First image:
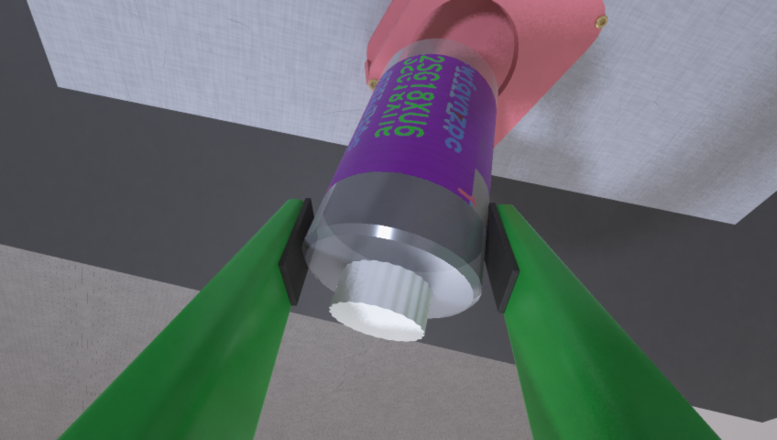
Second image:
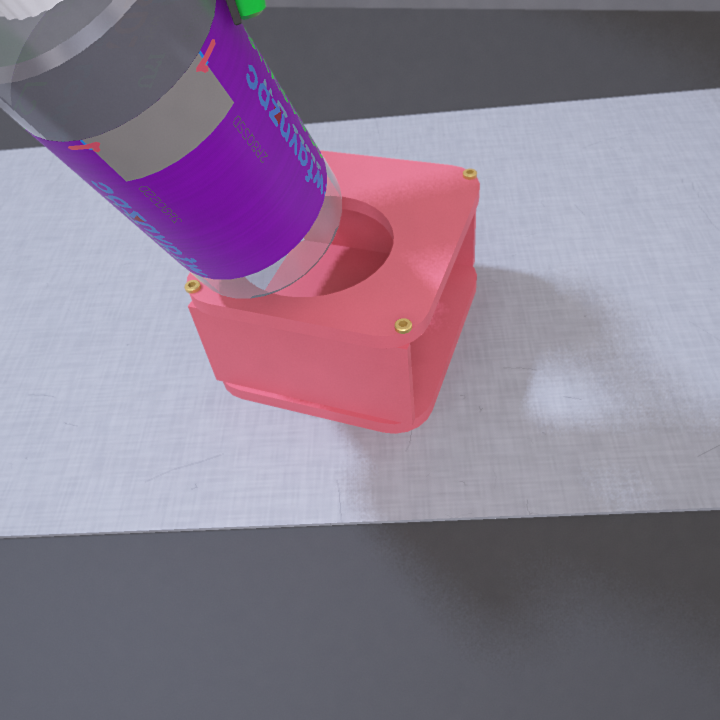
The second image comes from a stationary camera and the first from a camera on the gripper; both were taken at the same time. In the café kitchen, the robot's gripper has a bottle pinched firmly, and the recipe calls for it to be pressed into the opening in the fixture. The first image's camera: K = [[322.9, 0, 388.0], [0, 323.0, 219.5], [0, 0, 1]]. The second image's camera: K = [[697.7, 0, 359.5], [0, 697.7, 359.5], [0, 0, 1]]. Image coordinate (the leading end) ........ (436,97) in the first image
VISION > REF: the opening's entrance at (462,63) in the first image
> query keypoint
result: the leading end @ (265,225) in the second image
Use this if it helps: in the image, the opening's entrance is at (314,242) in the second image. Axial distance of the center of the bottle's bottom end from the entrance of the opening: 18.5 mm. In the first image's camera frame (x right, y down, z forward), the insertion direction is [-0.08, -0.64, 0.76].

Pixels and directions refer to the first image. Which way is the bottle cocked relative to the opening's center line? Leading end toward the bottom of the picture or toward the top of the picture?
Up

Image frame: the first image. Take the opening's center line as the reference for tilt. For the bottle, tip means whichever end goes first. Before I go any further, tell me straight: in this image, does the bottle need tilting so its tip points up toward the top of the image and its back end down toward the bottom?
No

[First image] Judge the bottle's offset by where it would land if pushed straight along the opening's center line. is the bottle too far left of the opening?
yes

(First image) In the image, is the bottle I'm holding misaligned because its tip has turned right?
Yes

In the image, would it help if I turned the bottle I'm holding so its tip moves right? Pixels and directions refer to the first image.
No

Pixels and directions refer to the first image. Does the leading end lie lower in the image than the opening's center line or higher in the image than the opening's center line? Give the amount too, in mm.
9.2 mm lower

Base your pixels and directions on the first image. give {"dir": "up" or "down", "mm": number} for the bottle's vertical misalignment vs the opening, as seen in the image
{"dir": "down", "mm": 9.2}
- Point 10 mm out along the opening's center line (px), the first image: (467,69)
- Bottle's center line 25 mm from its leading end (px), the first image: (427,131)
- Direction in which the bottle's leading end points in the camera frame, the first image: [0.24, -0.79, 0.57]
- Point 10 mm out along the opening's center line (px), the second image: (310,219)
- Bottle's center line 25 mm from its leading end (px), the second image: (225,178)
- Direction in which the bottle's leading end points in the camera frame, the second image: [0.33, 0.37, 0.87]
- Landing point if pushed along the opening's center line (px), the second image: (276,269)
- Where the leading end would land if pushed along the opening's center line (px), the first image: (429,84)

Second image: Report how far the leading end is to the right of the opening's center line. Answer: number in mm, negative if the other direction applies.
-14.7

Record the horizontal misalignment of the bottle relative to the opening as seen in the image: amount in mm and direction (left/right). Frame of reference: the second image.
14.7 mm left
